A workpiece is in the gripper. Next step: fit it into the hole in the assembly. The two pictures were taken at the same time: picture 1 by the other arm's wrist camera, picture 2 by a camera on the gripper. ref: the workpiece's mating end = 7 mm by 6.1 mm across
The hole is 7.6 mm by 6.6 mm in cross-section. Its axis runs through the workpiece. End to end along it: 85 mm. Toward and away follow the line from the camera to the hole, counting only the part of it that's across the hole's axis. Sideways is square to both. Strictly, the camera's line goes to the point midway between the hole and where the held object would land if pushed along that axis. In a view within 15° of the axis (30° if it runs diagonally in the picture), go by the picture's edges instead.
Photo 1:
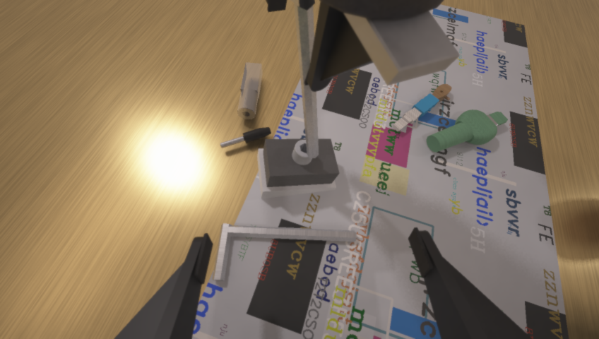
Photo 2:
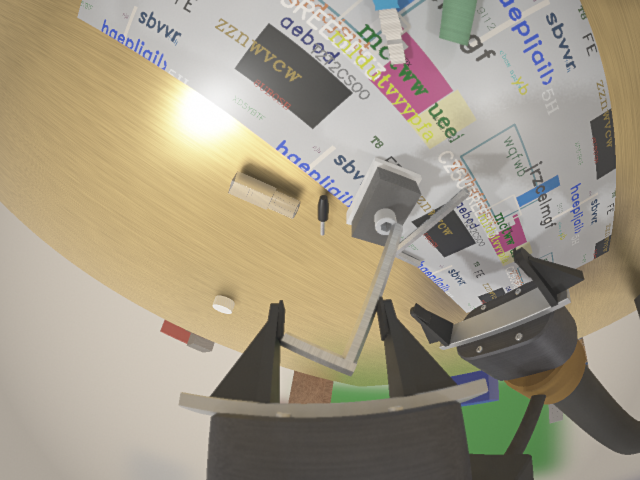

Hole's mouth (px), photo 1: [305, 148]
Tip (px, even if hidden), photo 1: [312, 154]
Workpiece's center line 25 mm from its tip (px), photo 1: [310, 121]
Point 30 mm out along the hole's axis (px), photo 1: [319, 116]
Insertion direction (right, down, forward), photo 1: [-0.22, 0.47, 0.86]
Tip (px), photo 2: [397, 226]
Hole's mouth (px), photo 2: [386, 227]
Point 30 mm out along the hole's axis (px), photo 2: [392, 265]
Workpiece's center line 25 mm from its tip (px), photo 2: [386, 260]
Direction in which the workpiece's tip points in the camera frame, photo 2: [0.41, -0.72, 0.55]
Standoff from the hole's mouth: 1 mm
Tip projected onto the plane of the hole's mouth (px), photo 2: [397, 225]
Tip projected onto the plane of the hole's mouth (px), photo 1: [312, 155]
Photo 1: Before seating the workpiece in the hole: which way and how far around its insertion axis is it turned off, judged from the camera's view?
counterclockwise 11.0°
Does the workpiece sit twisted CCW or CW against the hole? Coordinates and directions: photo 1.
It sits twisted 11.0° CCW.
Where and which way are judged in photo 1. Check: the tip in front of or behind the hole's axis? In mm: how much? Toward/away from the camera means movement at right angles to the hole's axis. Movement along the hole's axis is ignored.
In front, 3 mm
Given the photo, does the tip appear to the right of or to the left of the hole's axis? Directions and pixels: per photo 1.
Right
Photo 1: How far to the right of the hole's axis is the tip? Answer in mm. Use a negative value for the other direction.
6
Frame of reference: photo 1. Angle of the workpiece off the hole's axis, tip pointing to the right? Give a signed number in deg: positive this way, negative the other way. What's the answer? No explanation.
20.5
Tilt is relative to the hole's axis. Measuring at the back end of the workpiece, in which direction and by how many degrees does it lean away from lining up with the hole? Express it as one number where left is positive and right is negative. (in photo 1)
+20.5°
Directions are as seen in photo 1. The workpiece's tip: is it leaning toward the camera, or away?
toward
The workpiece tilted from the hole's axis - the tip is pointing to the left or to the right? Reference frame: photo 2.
Right
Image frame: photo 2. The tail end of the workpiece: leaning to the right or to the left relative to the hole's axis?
Left
